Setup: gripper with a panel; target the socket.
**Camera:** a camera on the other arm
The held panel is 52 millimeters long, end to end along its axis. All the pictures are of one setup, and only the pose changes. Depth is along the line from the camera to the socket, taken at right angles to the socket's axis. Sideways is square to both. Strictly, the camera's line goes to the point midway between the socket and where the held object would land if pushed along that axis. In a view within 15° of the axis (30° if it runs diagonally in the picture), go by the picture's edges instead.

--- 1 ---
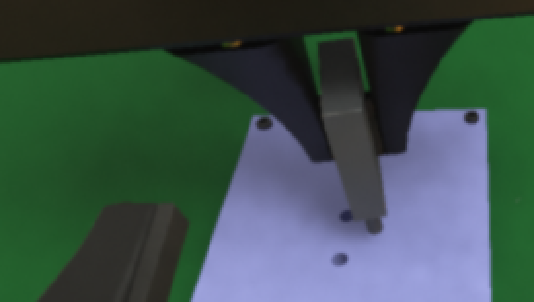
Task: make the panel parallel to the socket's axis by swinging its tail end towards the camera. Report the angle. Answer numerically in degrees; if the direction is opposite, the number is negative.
-2

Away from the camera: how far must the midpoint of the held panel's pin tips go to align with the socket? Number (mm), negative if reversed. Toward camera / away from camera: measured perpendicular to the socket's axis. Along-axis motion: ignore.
-6.1

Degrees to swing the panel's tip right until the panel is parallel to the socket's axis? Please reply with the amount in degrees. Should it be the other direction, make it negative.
-1

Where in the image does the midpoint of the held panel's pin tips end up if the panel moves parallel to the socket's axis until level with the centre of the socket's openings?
(374, 214)

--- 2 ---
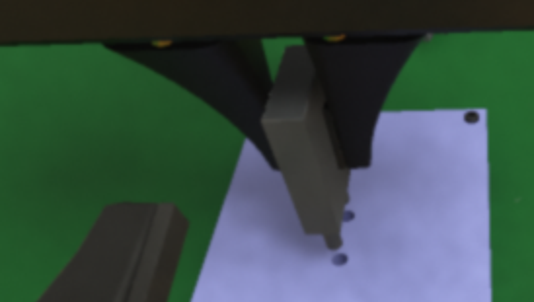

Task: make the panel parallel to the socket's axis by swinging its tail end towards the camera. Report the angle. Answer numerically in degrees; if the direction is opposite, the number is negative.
0

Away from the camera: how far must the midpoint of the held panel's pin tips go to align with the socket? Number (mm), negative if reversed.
0.0

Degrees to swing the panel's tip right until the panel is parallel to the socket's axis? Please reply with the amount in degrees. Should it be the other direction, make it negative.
0

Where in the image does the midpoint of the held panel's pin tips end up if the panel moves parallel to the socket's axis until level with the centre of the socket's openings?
(343, 237)

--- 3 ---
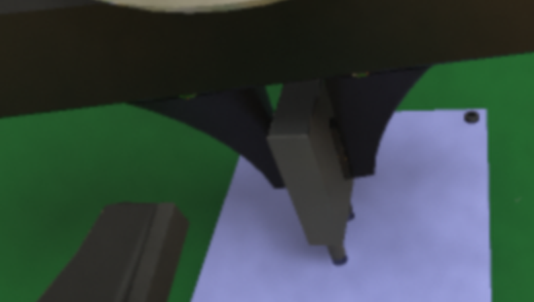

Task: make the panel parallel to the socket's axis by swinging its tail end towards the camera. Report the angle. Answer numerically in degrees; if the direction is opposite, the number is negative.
0

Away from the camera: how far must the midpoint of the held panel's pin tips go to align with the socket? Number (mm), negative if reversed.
0.0

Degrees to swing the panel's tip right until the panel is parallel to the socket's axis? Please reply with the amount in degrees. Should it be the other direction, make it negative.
0

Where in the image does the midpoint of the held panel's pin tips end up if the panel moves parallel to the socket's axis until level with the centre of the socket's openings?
(343, 237)

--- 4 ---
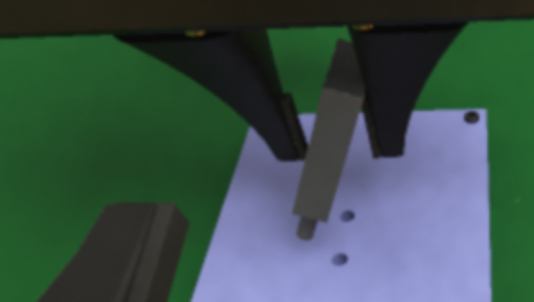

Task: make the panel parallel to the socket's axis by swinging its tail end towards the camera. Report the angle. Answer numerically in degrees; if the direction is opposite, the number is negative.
1

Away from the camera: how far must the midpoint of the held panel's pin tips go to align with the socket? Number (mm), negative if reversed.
-4.6

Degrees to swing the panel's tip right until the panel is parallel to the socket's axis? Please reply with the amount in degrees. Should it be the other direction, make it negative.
26

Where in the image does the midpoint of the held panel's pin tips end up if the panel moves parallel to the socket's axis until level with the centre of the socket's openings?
(315, 234)
